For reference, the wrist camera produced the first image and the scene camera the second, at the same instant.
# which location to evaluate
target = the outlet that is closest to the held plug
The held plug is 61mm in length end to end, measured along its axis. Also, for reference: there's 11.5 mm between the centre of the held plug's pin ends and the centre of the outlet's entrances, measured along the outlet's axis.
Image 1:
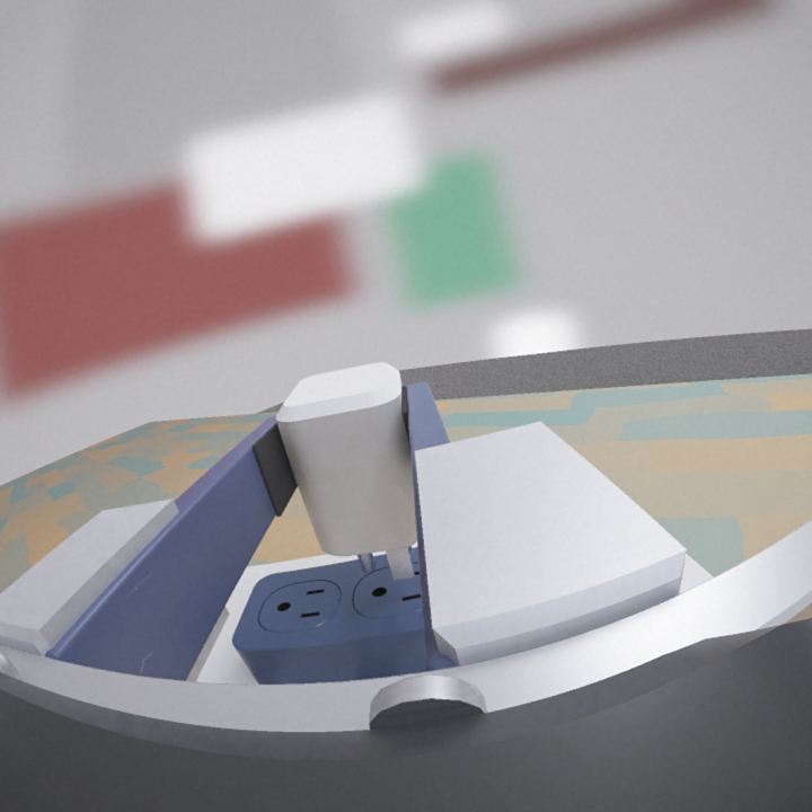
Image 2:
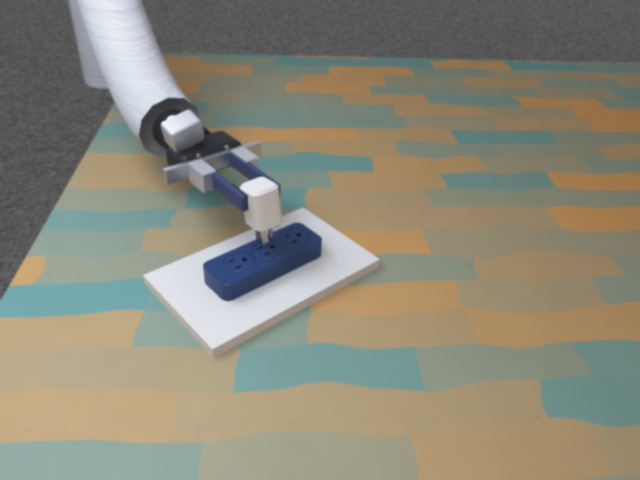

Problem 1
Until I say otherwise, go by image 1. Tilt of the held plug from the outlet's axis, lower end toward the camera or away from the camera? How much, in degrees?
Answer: 7.3° away
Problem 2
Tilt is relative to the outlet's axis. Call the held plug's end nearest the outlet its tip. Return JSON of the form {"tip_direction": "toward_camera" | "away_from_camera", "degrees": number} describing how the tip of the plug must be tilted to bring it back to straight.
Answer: {"tip_direction": "toward_camera", "degrees": 7.3}
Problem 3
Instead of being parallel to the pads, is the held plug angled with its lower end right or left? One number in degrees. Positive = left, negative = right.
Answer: 2.5
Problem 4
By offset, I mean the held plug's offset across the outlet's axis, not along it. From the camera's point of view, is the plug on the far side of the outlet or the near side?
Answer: The near side
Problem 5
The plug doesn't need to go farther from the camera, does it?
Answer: Yes, it does.
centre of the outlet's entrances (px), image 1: (396, 588)
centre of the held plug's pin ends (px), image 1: (387, 566)
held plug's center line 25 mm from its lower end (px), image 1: (369, 503)
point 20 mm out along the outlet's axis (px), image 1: (381, 540)
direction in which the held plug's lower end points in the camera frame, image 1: [0.18, 0.92, 0.34]
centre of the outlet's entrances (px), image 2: (267, 248)
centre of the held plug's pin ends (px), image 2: (266, 238)
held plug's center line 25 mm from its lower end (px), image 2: (263, 217)
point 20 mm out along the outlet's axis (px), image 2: (267, 232)
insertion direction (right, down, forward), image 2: [-0.04, 0.81, 0.59]
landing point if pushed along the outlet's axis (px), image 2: (266, 247)
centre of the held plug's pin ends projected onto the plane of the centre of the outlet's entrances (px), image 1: (396, 593)
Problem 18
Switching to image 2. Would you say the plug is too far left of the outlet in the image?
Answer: Yes
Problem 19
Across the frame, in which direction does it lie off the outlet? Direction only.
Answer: left
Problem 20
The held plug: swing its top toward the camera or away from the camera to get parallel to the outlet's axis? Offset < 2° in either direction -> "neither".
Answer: toward
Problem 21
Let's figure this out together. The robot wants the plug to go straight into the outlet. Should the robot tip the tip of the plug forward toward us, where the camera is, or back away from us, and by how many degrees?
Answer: Back away from us, 4.4 degrees.
